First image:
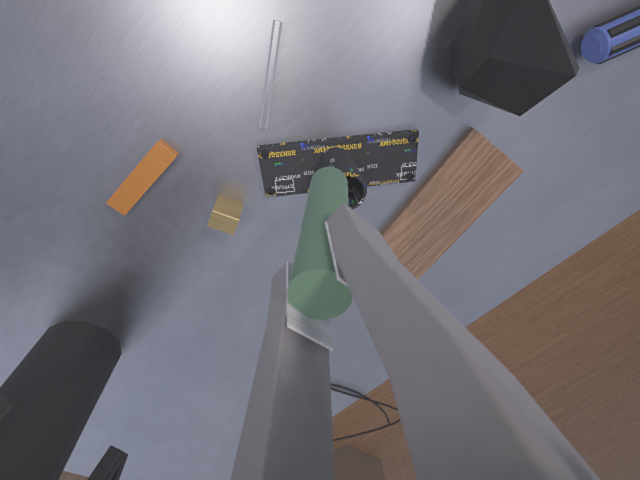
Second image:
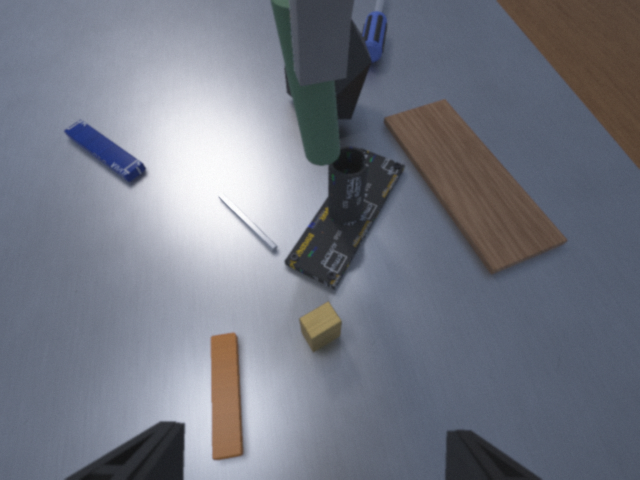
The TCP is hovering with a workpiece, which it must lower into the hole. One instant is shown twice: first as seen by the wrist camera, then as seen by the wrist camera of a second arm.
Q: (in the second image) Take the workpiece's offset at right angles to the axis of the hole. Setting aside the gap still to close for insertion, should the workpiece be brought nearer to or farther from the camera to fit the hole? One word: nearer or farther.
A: farther

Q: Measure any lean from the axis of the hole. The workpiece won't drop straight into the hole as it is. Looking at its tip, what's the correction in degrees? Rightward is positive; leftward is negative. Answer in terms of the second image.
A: -5°

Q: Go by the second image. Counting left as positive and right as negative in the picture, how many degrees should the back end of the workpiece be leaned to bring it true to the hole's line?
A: -5°

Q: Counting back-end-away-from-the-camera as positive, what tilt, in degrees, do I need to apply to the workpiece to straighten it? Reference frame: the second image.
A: 7 degrees

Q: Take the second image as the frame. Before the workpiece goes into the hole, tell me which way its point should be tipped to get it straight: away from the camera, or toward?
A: Toward

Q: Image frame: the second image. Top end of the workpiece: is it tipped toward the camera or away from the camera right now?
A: toward

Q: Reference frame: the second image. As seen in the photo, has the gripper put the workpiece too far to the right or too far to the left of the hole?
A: It has put it too far to the left.
